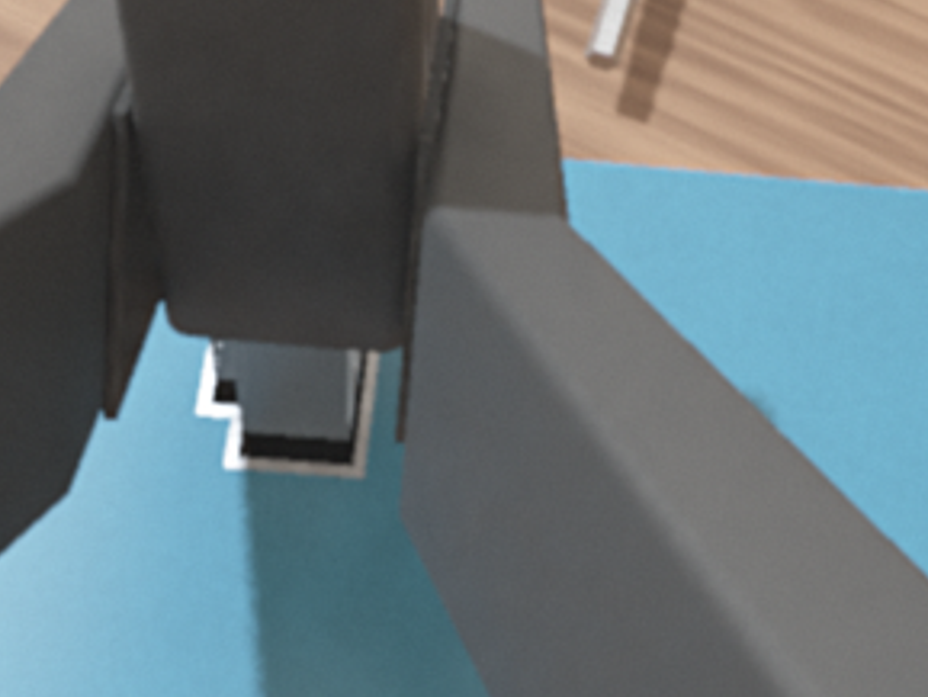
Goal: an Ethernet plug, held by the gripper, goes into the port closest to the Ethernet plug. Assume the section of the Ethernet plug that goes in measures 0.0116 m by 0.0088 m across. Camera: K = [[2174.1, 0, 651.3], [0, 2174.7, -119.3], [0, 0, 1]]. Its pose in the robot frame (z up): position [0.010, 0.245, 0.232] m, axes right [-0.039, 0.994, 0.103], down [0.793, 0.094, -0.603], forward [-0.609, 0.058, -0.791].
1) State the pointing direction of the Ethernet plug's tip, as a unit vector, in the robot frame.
[0.00, 0.00, -1.00]

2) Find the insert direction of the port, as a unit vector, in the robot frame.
[0.00, 0.00, -1.00]

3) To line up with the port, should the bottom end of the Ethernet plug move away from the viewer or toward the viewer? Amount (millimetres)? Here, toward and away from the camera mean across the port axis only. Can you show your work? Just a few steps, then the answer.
Tip at (308, 349), port at (308, 370)
Gap along the axis ≈ 2.6 mm
Pushed straight in, it lands at (309, 367)
Its miss has a component of 3.3 px away from the viewer
Scale that way ≈ 14.57 px/mm
Offset = 3.3 / 14.57 = 0.2 mm
Answer: 0.2 mm toward

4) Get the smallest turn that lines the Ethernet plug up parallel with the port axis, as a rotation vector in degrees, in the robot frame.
[0, 0, 0]

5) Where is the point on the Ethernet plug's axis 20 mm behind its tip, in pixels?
(301, 192)

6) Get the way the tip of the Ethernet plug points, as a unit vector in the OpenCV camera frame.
[-0.11, 0.61, 0.79]

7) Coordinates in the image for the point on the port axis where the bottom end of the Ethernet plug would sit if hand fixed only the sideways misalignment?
(307, 352)

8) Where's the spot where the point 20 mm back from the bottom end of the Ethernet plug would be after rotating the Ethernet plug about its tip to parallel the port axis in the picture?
(300, 194)
